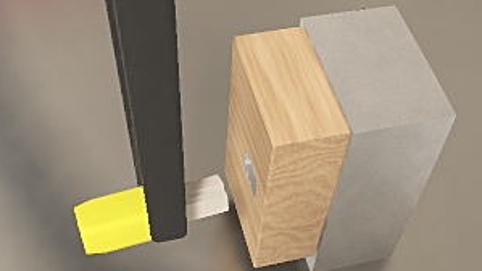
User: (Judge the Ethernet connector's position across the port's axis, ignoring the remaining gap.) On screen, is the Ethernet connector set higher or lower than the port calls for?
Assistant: lower
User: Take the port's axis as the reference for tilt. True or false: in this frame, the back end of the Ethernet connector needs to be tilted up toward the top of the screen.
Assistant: True
